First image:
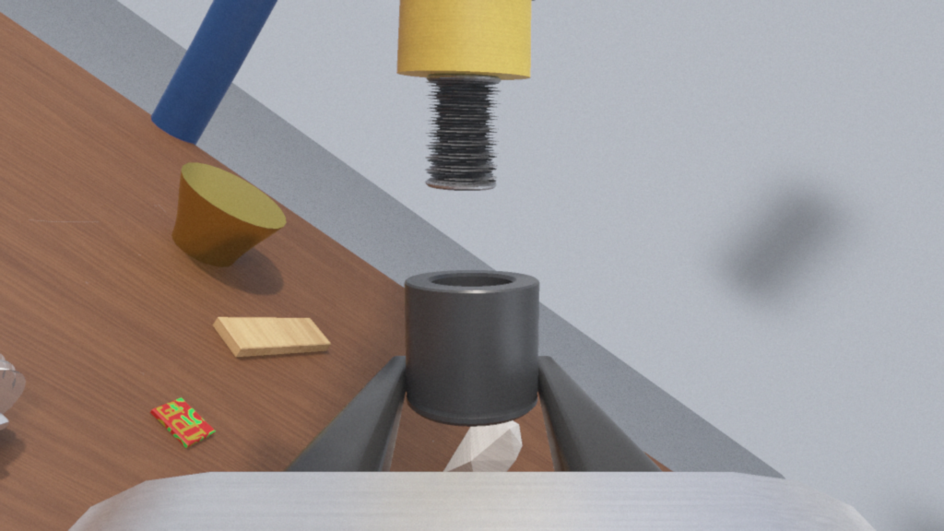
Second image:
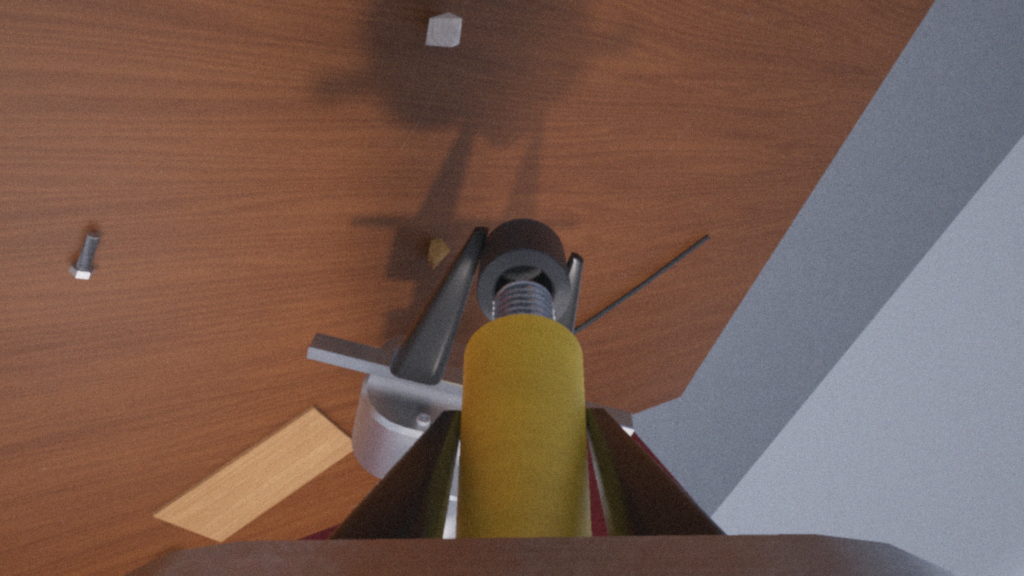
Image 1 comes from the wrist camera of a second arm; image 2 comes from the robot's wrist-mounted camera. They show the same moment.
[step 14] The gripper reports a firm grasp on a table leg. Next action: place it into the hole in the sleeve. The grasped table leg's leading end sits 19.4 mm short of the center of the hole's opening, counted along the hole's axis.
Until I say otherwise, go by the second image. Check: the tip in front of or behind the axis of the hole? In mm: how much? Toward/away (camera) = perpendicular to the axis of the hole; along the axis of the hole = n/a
In front, 6.8 mm

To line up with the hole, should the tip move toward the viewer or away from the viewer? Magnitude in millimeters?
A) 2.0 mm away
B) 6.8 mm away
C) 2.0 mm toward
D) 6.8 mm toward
B

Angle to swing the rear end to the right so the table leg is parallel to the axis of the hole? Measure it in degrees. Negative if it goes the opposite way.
1

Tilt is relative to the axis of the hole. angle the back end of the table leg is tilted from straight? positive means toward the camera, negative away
-8°

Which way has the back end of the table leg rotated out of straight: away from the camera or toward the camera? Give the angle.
Away from the camera, 8°
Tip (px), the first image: (461,186)
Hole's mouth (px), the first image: (472,279)
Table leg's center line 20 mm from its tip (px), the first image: (463,89)
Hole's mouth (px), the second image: (523,293)
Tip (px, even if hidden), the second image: (523,303)
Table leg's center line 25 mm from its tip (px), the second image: (523,368)
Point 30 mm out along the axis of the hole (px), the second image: (525,347)
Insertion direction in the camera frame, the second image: [0.01, -0.45, 0.89]
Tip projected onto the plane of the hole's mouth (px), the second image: (522,272)
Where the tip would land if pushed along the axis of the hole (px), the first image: (461,274)
